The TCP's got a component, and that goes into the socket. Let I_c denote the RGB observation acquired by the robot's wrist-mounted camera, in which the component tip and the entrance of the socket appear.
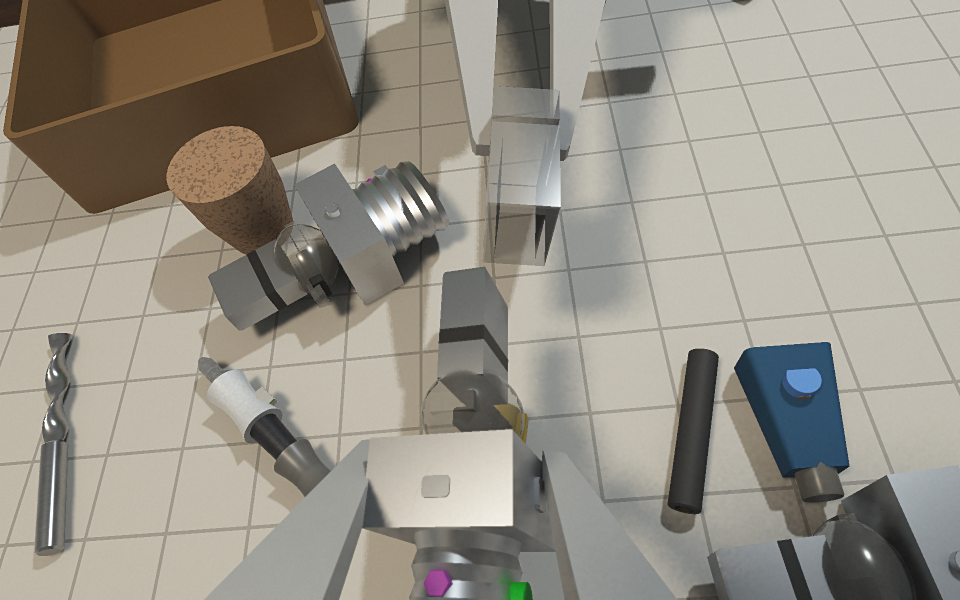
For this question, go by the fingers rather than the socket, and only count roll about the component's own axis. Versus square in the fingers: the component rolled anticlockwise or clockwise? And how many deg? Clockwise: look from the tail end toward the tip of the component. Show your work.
Across its tip, its midline runs from (458, 291) to (496, 286)
Square in the fingers, that would run from (457, 288) to (497, 289)
So it's rolled about 19° anticlockwise
Final answer: Anticlockwise, 19°
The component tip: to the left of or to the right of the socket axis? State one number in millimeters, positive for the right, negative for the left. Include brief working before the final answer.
Tip at (477, 288), socket at (518, 238)
Gap along the axis ≈ 10.0 mm
Pushed straight in, it lands at (479, 250)
Its miss has a component of 38.2 px to the left
Scale that way ≈ 4.48 px/mm
Offset = 38.2 / 4.48 = 8.5 mm
Final answer: -8.5
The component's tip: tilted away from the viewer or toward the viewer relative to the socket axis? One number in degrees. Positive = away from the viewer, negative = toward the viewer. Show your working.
If it were straight, the component would be seen about 62° from end-on
It's seen about 61° from end-on
Its tail end leans 62 - 61 = 1° toward the viewer, so its tip points away from the viewer
Final answer: +1
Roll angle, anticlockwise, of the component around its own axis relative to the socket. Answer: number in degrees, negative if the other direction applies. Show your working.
Across its tip, its midline runs from (458, 291) to (496, 286)
Matched to the socket, that would run from (457, 288) to (497, 289)
So it's rolled about 19° anticlockwise
Final answer: +19
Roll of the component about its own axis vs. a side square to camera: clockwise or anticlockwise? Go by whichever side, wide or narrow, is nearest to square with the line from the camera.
Anticlockwise
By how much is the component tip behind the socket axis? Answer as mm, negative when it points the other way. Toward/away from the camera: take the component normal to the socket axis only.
+5.7
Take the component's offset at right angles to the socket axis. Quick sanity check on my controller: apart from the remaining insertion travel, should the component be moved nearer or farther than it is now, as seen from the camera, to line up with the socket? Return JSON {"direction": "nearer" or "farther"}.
{"direction": "nearer"}
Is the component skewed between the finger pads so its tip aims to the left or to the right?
Left
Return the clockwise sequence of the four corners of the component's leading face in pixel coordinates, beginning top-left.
(444, 272), (484, 266), (506, 304), (470, 308)
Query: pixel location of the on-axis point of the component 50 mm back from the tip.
(470, 528)
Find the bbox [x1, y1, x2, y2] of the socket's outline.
[494, 212, 545, 260]
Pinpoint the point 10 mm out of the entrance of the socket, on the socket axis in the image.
(517, 278)
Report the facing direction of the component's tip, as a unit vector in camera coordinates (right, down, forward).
[0.03, -0.89, 0.46]
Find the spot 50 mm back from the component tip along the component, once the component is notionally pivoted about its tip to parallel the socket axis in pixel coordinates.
(462, 528)
